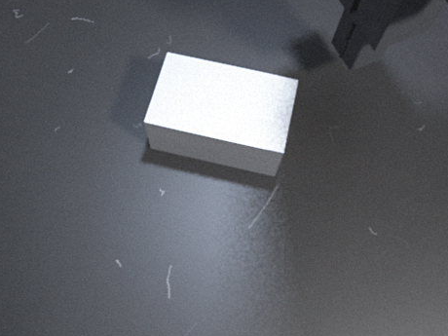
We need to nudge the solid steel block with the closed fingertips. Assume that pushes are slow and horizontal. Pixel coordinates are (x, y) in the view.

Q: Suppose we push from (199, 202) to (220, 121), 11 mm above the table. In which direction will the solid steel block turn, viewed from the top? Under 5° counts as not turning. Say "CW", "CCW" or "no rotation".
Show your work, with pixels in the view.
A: In the view, it goes mostly up.
The center of mass is at (221, 115).
The push's line passes through the center of mass.
Pushing up, through the center of mass, slides it with almost no turn.
Answer: no rotation
